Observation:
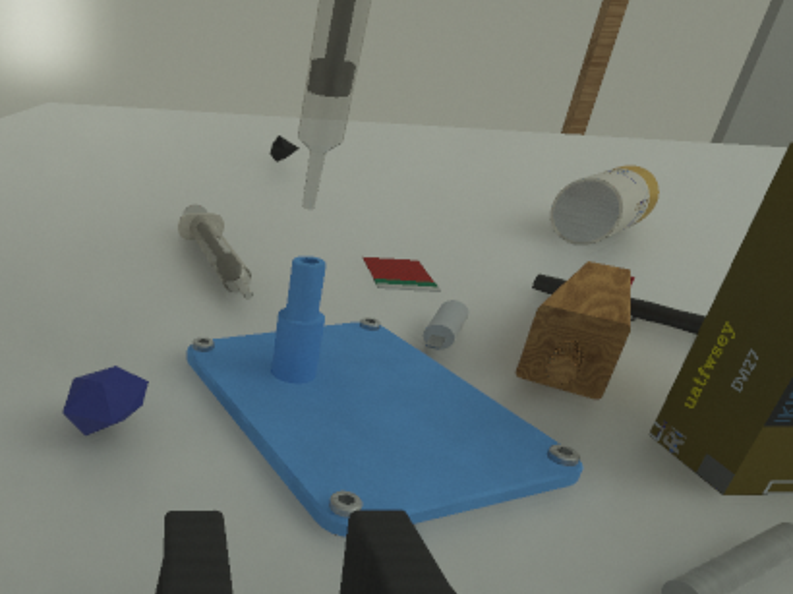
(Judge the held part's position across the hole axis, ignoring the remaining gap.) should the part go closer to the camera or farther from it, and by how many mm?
closer to the camera, 6.5 mm

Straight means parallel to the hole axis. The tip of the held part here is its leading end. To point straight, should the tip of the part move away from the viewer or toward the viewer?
toward

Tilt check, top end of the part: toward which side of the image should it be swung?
Left

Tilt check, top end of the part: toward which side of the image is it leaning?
Right

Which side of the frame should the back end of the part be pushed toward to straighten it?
Left

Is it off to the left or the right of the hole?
left
